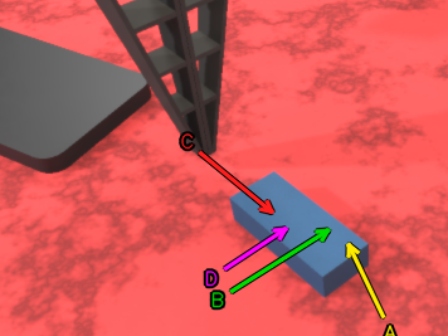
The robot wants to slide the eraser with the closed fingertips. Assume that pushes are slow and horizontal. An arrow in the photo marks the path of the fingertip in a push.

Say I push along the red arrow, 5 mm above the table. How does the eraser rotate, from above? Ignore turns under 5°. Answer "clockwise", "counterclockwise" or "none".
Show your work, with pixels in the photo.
The push goes from (200, 153) to (271, 211).
In the photo, it goes mostly right.
The center of mass is at (297, 230).
The push's line passes through the center of mass.
Pushing right, through the center of mass, slides it with almost no turn.
Answer: none
